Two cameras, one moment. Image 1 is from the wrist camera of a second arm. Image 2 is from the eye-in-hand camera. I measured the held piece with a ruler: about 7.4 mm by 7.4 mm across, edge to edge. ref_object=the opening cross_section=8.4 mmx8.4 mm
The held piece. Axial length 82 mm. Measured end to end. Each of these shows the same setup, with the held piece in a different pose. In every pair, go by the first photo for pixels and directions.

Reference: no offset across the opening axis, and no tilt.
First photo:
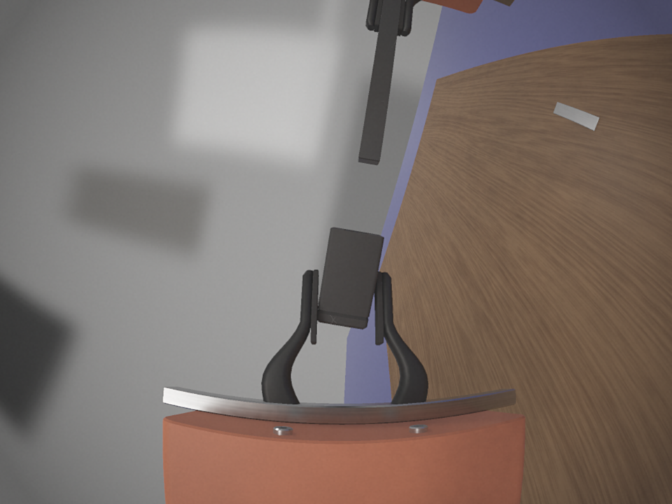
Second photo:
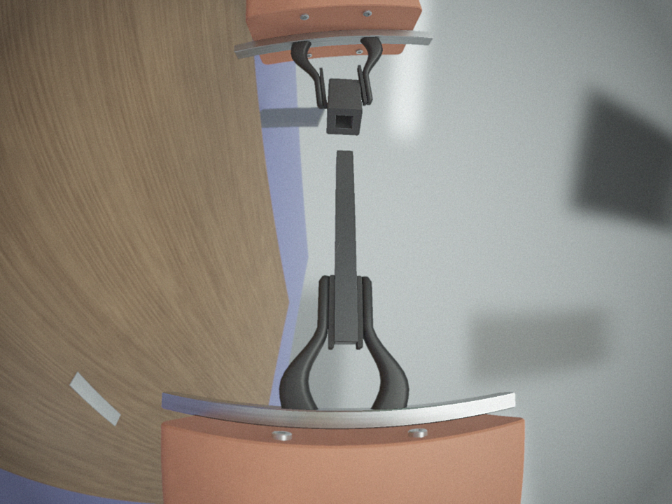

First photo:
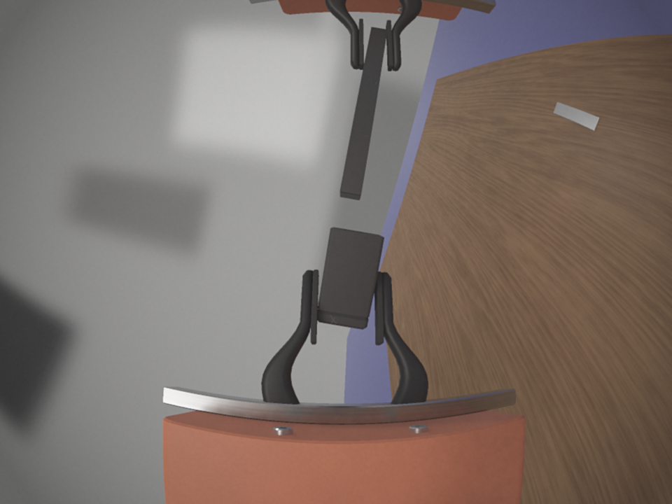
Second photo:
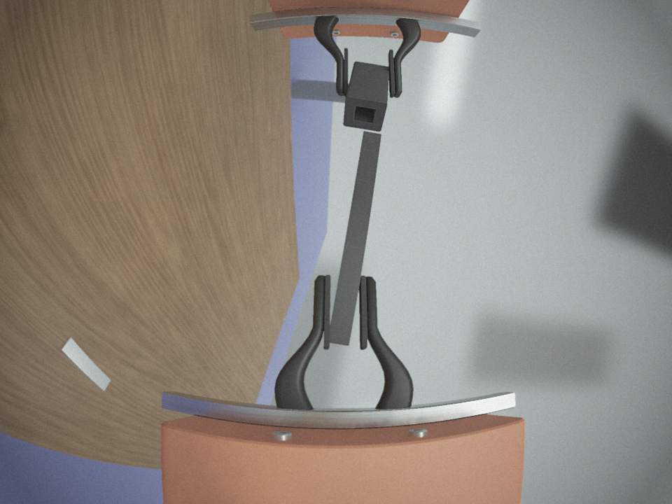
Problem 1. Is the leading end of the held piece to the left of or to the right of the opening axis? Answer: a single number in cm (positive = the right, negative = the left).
-0.4
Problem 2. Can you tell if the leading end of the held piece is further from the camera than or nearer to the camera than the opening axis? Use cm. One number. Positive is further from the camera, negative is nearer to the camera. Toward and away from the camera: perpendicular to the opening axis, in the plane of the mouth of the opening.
0.1
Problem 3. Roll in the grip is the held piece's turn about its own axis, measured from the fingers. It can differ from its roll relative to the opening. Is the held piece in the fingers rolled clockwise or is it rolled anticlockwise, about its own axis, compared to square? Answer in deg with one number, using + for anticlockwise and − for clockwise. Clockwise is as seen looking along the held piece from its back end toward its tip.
2
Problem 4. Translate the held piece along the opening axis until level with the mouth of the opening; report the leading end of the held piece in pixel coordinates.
(344, 229)
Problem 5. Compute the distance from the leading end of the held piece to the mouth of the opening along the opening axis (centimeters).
1.2

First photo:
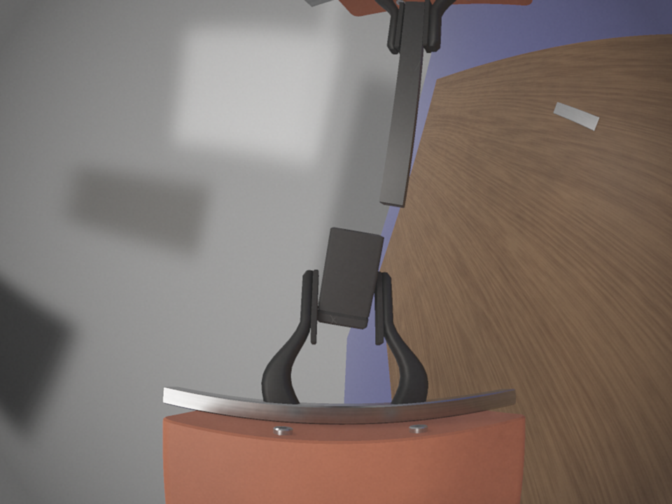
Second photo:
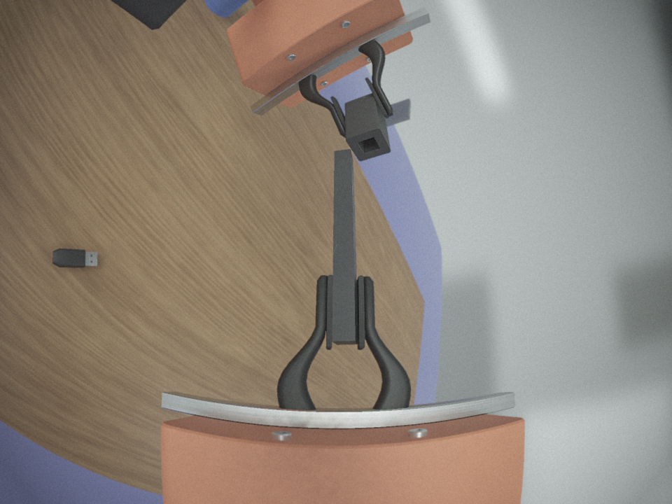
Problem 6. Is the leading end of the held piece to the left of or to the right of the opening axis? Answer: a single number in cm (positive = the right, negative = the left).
1.0
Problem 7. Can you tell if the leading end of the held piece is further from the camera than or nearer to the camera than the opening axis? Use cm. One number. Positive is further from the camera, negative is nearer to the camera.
-0.8
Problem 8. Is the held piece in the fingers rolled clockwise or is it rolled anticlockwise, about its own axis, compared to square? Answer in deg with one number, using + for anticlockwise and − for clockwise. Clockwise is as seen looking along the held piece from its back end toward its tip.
13
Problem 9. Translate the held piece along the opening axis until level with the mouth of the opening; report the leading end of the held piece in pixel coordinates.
(386, 237)
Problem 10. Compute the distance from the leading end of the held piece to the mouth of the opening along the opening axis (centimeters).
1.0

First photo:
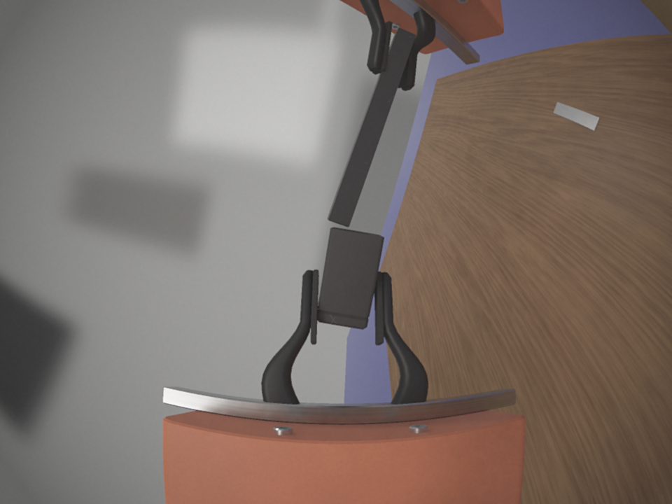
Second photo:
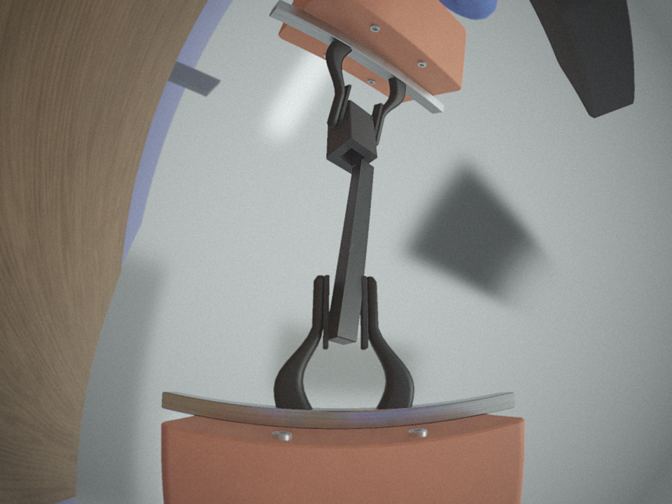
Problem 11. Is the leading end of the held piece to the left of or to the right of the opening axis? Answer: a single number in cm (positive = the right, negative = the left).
-0.7
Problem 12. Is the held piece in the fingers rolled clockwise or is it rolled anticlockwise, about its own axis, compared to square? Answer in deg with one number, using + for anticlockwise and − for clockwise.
-30
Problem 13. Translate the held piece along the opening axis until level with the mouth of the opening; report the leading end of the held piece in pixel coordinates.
(336, 228)
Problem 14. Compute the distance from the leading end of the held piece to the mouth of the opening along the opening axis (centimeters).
0.2

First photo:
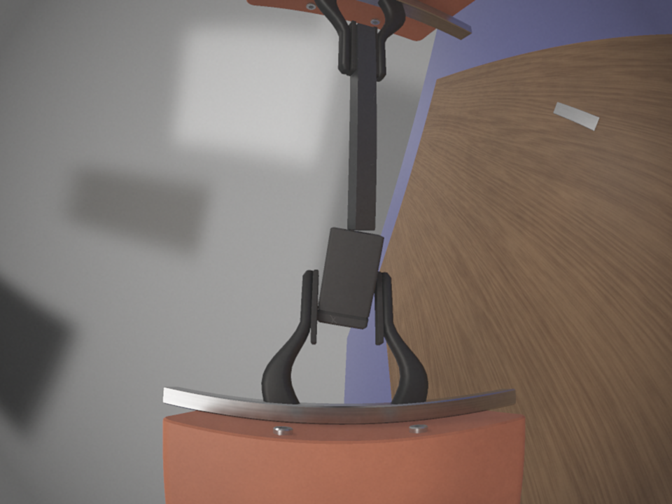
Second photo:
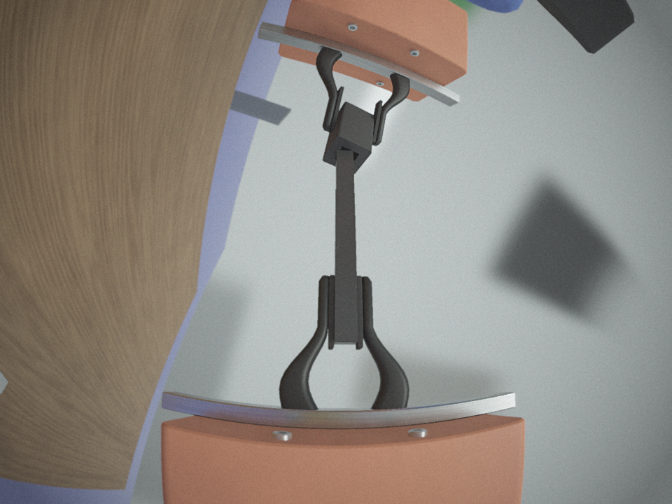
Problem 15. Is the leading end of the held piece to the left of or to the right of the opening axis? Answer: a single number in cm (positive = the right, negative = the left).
0.1
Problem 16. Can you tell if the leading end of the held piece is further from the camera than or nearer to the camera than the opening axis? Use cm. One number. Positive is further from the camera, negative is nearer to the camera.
0.0
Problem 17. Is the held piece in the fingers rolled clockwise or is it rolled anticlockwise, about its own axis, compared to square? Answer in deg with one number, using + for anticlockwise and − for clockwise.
0
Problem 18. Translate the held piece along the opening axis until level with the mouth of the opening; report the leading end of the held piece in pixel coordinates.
(360, 232)
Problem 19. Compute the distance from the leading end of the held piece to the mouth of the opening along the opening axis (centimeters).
0.1
